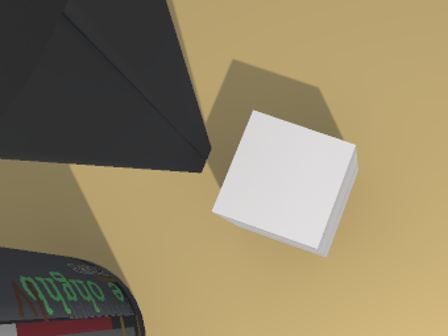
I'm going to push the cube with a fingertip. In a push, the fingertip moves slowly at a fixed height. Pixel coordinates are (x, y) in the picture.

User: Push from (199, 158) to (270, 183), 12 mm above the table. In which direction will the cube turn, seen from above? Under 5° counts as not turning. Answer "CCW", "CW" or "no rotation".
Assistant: no rotation
